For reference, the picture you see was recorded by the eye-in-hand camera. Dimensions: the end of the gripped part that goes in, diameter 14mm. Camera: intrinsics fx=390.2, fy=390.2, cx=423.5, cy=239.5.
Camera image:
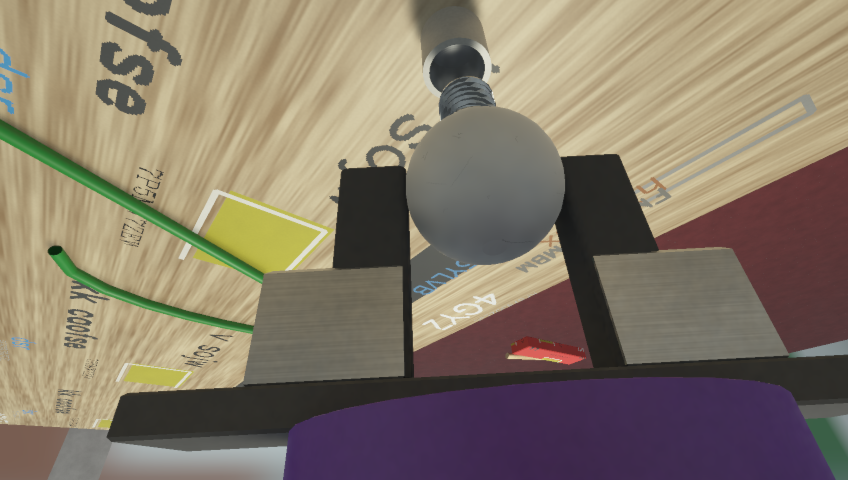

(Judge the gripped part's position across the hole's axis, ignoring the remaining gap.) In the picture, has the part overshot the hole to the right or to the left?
It has overshot to the right.
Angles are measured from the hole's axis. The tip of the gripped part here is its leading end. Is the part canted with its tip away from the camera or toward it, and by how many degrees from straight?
Tip away from the camera, 5°
